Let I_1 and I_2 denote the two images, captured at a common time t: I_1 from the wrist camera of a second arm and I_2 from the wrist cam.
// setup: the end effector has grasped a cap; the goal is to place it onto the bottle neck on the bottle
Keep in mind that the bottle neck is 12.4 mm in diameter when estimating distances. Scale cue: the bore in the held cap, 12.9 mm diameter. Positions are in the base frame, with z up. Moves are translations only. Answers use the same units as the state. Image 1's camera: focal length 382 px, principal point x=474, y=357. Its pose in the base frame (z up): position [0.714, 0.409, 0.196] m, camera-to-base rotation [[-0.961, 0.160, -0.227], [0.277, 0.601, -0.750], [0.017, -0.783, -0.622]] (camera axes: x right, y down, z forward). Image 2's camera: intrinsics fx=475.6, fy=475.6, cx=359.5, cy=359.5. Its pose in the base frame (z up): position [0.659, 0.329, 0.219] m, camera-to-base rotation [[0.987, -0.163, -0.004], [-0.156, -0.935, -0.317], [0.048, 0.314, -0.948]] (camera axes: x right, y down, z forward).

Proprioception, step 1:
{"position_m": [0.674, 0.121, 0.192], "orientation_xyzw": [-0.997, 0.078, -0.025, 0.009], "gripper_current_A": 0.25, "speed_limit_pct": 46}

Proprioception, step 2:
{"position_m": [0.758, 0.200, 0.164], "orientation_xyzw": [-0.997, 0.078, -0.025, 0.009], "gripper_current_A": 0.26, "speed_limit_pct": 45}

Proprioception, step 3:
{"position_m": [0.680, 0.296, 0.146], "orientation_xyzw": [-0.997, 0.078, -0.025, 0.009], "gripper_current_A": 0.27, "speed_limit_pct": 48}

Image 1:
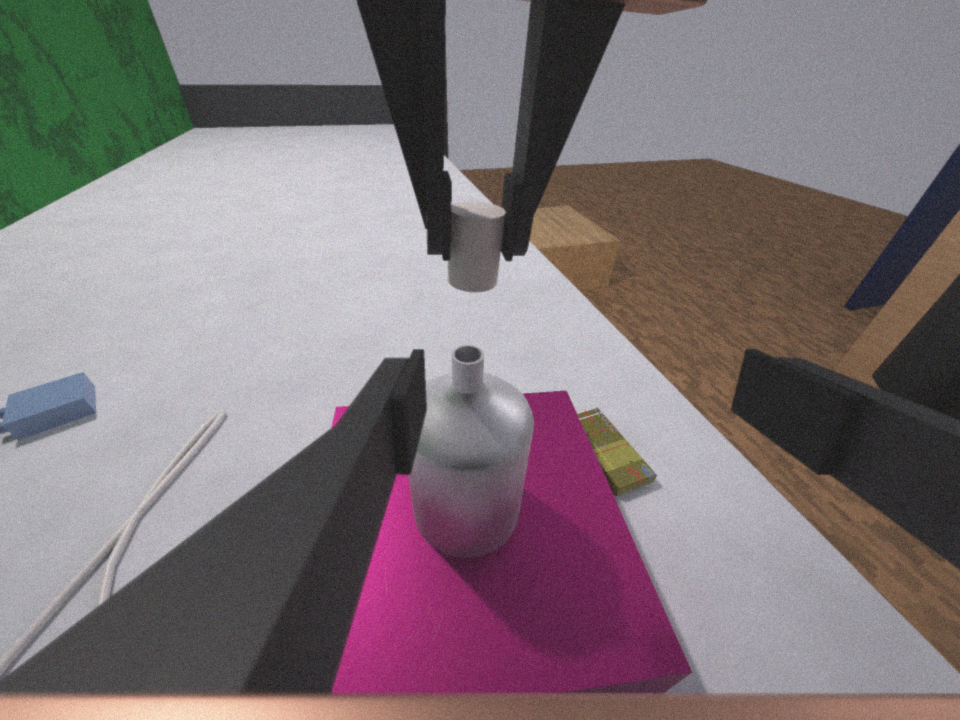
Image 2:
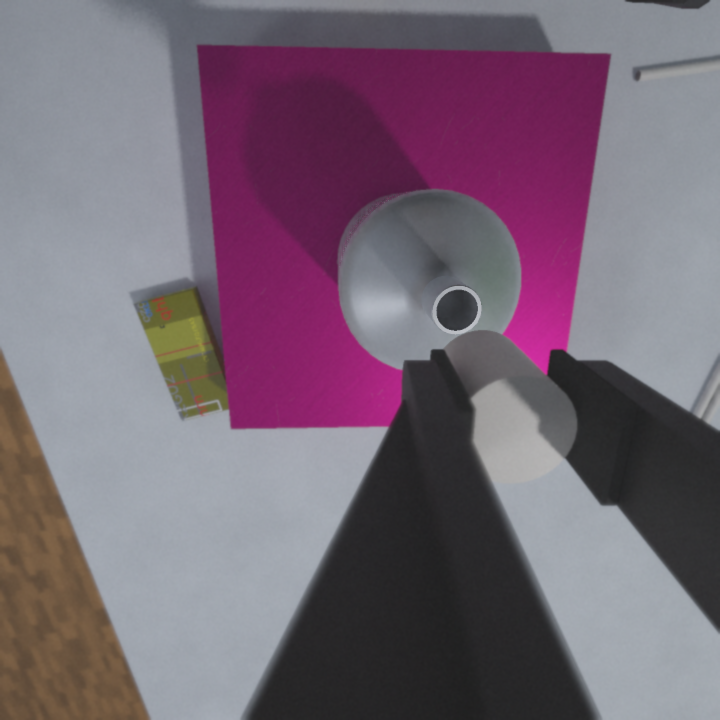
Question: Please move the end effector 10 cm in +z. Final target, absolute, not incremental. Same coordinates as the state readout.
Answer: [0.680, 0.296, 0.246]
